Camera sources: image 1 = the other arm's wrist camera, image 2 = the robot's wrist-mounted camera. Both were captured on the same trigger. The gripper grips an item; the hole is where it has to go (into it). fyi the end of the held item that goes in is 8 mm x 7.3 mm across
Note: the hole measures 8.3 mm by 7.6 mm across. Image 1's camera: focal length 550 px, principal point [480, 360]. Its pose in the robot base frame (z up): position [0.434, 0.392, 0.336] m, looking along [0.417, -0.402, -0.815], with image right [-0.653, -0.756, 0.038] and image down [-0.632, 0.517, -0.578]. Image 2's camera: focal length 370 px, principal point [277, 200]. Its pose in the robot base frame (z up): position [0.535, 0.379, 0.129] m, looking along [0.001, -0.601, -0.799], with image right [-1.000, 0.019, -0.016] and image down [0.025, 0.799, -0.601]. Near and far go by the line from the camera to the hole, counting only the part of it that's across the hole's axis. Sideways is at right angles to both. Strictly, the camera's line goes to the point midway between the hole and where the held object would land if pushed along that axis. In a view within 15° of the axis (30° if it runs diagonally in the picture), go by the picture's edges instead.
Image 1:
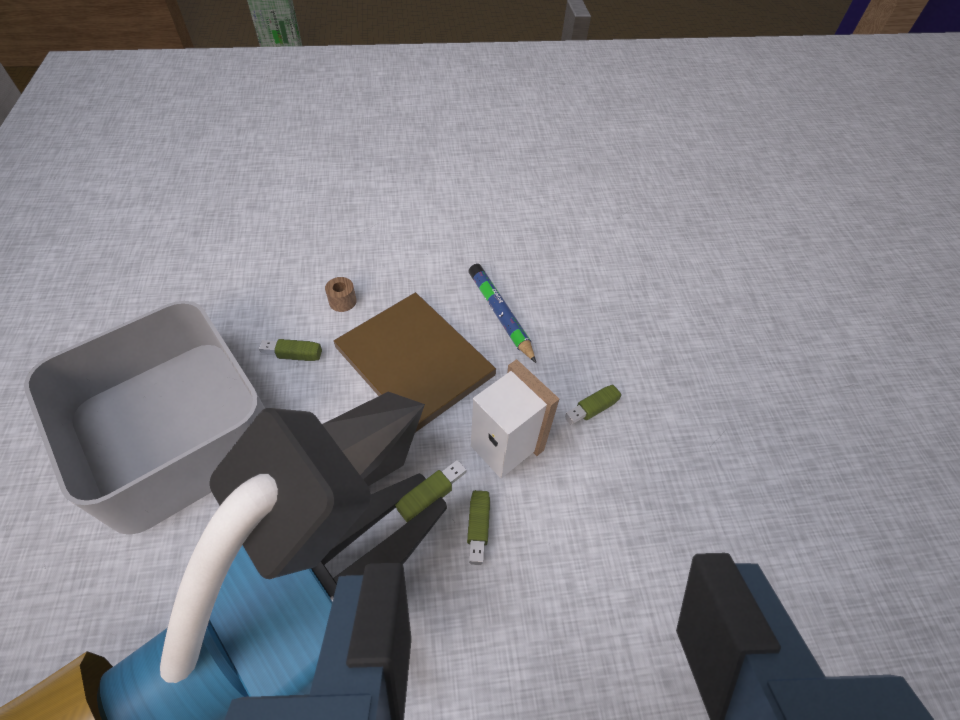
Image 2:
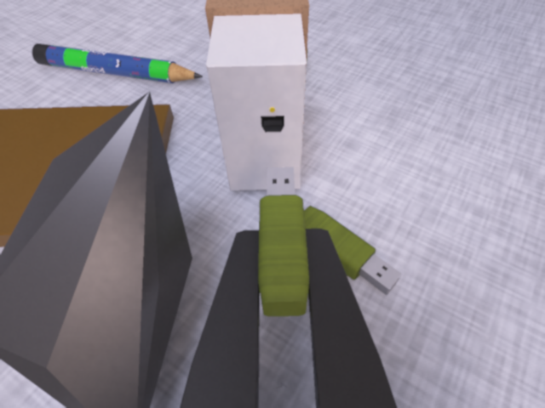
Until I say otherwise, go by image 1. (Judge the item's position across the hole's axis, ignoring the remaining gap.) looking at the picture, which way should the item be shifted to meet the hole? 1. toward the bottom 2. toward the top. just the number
2

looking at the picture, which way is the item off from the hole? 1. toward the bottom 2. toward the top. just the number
1

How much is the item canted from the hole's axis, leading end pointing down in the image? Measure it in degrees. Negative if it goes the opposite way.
0

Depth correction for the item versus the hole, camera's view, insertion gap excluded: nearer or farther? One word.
farther

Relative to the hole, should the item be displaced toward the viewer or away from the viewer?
Away from the viewer

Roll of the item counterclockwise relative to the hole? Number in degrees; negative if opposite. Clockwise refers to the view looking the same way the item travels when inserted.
0
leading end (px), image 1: [462, 467]
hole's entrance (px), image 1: [492, 440]
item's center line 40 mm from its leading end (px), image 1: [405, 510]
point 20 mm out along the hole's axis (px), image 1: [467, 460]
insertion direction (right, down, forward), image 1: [0.76, -0.52, 0.40]
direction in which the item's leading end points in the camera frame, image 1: [0.76, -0.52, 0.40]
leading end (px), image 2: [280, 174]
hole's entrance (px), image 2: [272, 124]
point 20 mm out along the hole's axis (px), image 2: [273, 165]
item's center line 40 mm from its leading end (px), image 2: [284, 298]
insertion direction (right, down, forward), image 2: [-0.02, -0.80, 0.60]
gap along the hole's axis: 25.8 mm
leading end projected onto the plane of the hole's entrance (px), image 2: [278, 119]
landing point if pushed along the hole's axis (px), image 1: [495, 441]

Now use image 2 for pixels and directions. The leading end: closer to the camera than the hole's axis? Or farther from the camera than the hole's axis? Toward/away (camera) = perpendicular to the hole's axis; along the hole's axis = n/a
closer

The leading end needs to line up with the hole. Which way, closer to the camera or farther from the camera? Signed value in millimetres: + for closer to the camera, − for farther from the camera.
-2.3

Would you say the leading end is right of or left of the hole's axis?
right
